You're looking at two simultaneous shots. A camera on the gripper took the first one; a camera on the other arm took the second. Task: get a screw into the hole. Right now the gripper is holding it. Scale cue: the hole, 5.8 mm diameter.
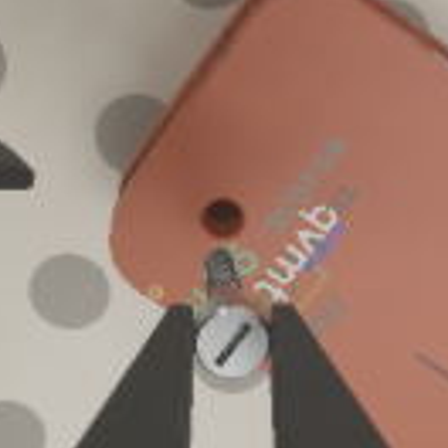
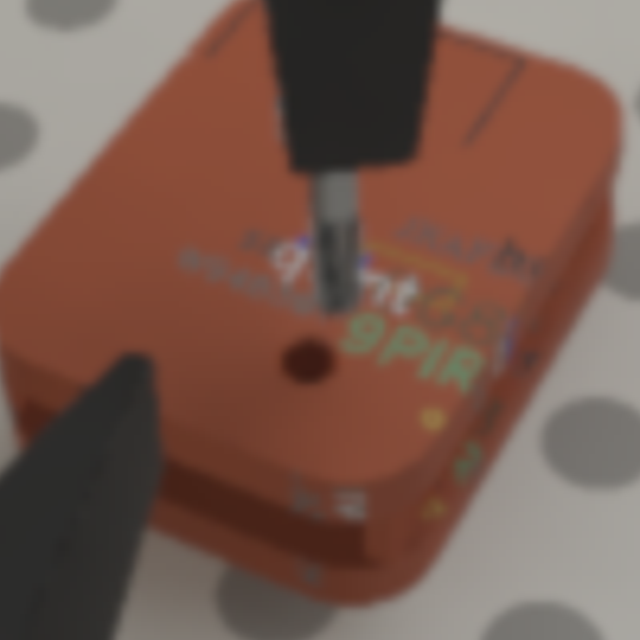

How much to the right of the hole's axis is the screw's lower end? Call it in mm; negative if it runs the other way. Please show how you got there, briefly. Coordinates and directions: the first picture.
Tip at (221, 264), hole at (222, 219)
Gap along the axis ≈ 8.5 mm
Pushed straight in, it lands at (221, 241)
Its miss has a component of 0.7 px to the left
Scale that way ≈ 7.03 px/mm
Offset = 0.7 / 7.03 = 0.1 mm
So: -0.1
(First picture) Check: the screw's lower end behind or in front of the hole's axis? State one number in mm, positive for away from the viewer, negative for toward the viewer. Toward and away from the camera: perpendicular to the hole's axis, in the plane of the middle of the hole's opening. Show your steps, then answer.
The first picture: tip at (221, 264), hole at (222, 219)
The second picture: tip at (338, 300), hole at (308, 358)
Let g be the gap along the axis, d the offset away from the first picture's camera, and s the offset to the right in the first picture
s ≈ -0.1 mm
In the first picture it looks 6.1 mm out along the axis: 0.34 g + 0.94 d = 6.1
In the second picture it looks 5.6 mm out along the axis: 0.65 g + 0.04 d + 0.76 s = 5.6
Solving: g = 8.5 mm, d = 3.4 mm
So: 3.4
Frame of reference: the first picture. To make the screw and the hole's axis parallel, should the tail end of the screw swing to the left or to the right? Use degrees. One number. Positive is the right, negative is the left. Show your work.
Tip at (221, 264)
20 mm back along its center line: (229, 323)
If it were straight, that would be at (220, 324)
The difference has a component of 9.5 px to the right
At about 8.09 px/mm, that's 9.5 / 8.09 = 1.2 mm
Its tail end leans asin(1.2 / 20) = 3° that way, so its tip points to the left
So: -3
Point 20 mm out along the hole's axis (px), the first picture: (221, 273)
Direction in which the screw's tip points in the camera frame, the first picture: [-0.03, -0.35, 0.94]
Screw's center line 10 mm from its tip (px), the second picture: (334, 226)
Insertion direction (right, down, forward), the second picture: [-0.01, 0.69, 0.73]
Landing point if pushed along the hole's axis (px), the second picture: (341, 356)
